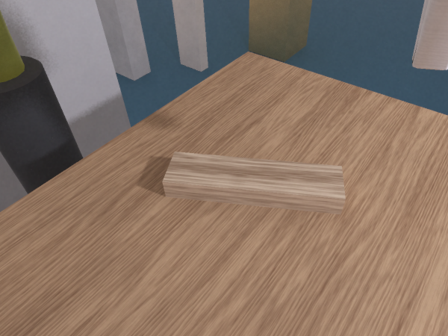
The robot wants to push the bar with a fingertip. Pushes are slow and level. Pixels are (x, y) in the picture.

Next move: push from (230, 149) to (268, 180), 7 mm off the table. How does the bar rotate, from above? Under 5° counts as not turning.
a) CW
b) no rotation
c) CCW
a
